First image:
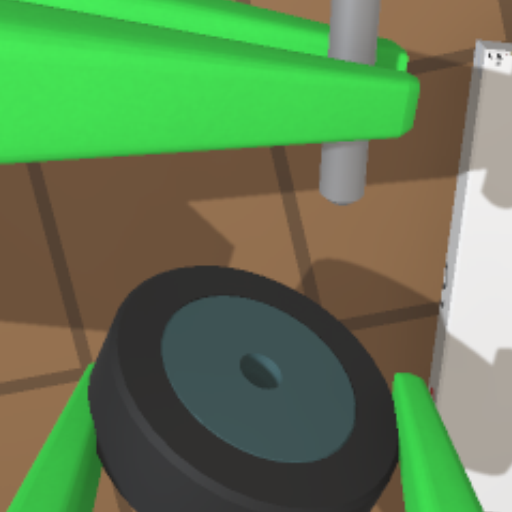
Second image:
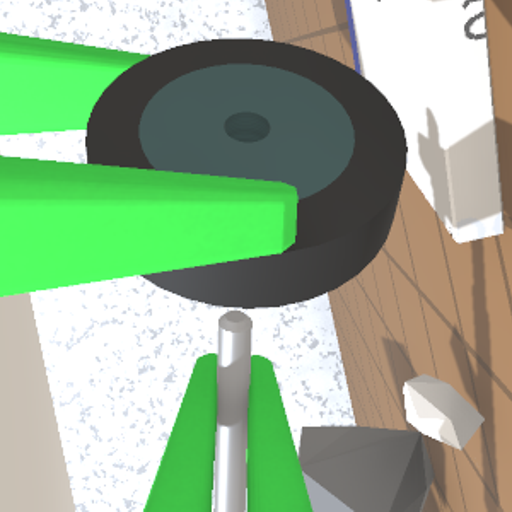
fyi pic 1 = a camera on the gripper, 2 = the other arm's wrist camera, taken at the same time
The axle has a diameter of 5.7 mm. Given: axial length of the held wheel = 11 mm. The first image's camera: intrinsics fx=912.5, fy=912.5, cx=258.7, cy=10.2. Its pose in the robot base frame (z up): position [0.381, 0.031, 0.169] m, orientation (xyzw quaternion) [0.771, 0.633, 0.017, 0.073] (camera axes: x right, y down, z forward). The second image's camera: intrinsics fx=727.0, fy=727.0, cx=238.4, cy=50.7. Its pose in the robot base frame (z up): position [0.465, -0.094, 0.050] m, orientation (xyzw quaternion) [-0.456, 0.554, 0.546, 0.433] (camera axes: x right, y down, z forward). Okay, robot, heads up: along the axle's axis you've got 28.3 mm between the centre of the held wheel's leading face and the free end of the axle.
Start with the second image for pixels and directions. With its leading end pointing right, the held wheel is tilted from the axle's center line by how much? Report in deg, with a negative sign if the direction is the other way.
-1.3
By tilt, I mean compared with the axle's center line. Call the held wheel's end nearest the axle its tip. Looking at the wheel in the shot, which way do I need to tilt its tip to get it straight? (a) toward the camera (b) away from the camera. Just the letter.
a
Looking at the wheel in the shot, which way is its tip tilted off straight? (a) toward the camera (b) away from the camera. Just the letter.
b
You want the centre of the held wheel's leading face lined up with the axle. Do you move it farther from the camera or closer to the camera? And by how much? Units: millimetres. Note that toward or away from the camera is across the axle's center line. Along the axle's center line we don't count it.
9.2 mm farther
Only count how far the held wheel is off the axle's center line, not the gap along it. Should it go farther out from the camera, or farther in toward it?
Farther out from the camera, 9.2 mm.
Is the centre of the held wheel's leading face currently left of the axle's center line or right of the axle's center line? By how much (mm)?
0.6 mm right
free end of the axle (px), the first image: [341, 198]
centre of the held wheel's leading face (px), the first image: [260, 370]
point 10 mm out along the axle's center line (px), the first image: [336, 263]
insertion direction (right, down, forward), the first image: [0.03, -0.93, -0.36]
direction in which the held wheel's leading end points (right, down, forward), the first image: [0.38, -0.86, -0.34]
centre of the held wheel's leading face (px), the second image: [243, 183]
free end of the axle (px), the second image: [235, 316]
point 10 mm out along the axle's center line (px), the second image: [237, 262]
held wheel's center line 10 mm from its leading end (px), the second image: [246, 130]
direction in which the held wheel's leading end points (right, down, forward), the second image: [-0.04, 0.82, 0.57]
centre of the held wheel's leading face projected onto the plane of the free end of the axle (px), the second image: [237, 352]
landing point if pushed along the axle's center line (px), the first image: [268, 194]
